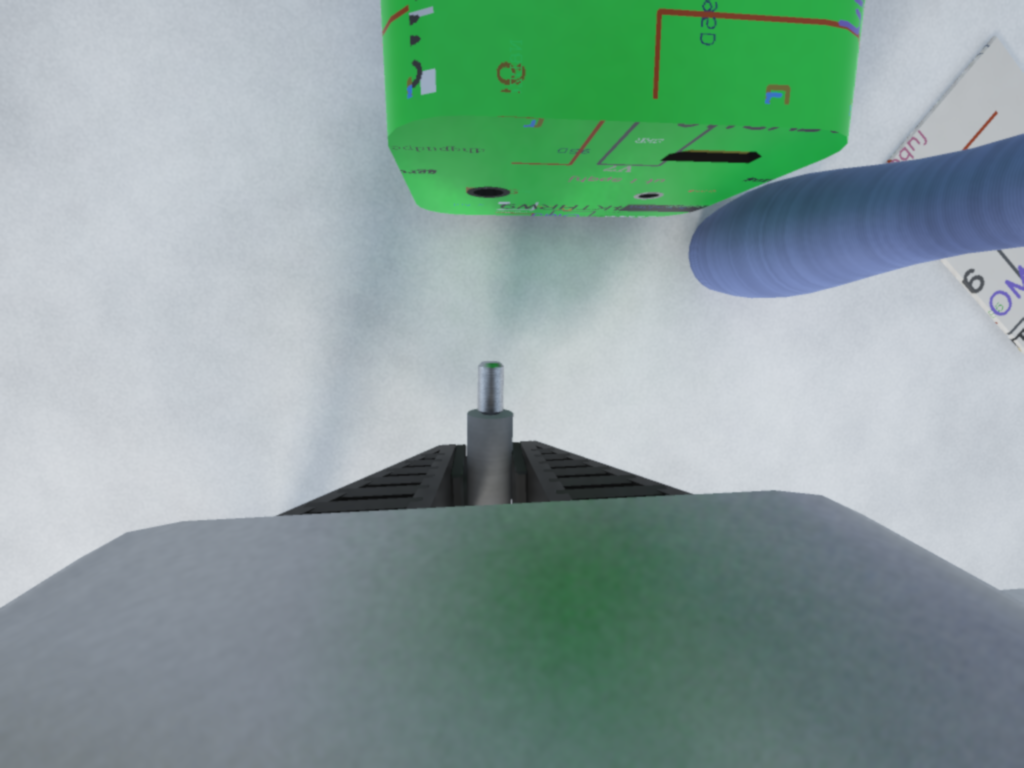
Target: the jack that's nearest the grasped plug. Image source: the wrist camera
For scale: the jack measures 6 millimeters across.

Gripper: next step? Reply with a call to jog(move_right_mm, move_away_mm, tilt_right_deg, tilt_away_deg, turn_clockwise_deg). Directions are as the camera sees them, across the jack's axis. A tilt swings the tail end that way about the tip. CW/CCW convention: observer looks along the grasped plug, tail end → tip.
jog(0.0, 0.2, 2, 0, 0)
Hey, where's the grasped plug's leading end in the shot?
(491, 362)
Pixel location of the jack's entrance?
(488, 192)
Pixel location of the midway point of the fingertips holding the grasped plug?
(489, 474)
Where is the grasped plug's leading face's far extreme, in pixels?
(491, 360)
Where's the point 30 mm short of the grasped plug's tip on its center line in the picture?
(489, 496)
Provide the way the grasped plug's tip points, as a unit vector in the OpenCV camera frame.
[0.02, -0.98, -0.18]
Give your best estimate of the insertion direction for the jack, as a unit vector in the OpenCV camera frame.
[-0.01, -0.98, -0.18]
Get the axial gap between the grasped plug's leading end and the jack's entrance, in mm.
33.5 mm
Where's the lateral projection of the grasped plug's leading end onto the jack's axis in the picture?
(491, 361)
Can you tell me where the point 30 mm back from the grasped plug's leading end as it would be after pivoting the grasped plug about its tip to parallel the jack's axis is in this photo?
(493, 496)
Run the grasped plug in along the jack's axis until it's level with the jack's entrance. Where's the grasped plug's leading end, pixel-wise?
(488, 192)
